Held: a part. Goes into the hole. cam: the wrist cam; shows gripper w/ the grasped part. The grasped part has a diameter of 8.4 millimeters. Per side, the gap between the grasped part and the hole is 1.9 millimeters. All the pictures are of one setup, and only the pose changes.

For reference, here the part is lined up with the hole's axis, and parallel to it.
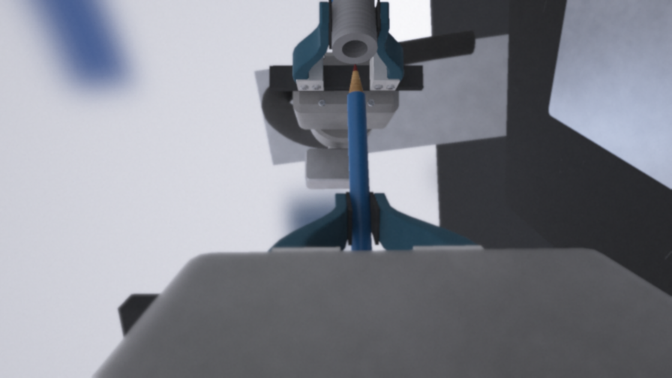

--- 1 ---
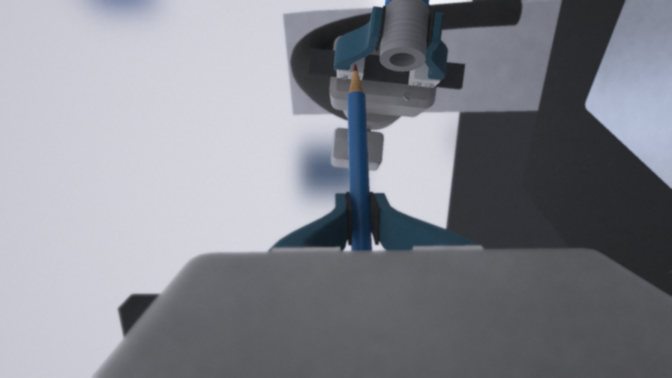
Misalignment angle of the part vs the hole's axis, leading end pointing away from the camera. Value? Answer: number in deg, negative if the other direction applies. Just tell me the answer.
8
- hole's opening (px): (402, 60)
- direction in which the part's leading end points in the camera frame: [-0.01, -0.95, 0.31]
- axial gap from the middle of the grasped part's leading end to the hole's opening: 6.3 mm

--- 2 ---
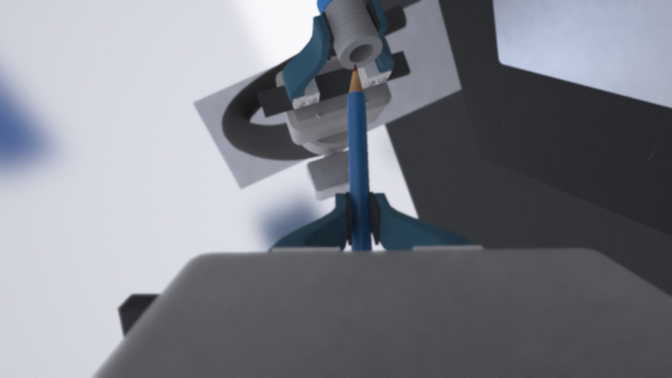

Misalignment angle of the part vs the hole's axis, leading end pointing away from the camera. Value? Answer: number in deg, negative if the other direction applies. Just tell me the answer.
6
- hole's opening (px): (361, 53)
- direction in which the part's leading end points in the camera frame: [-0.01, -0.95, 0.31]
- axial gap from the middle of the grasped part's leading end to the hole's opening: 5.0 mm
